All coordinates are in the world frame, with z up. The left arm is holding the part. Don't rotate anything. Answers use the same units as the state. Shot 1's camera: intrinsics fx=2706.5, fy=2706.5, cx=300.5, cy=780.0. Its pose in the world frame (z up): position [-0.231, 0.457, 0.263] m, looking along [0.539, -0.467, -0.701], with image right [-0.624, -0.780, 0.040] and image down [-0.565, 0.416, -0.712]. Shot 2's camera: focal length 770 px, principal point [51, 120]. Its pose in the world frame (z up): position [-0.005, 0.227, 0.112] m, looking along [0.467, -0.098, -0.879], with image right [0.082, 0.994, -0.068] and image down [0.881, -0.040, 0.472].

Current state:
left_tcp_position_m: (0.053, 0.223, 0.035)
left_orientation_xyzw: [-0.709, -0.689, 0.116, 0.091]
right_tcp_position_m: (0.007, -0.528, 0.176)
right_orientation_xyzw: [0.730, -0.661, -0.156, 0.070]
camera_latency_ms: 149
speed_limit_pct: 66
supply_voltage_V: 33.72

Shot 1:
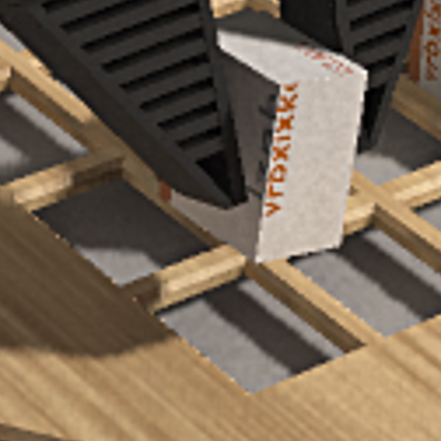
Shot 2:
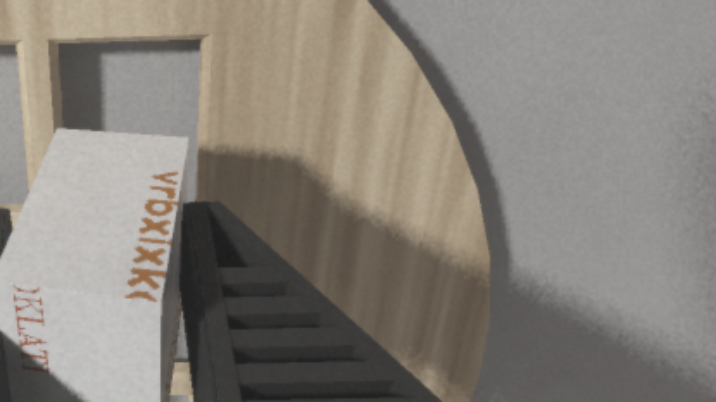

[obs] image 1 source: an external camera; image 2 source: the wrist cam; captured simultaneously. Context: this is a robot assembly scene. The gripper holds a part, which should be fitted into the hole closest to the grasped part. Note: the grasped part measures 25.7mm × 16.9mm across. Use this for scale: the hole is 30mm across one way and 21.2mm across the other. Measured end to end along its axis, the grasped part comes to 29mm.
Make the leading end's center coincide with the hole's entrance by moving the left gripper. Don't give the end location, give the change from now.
(-0.003, 0.001, -0.017)
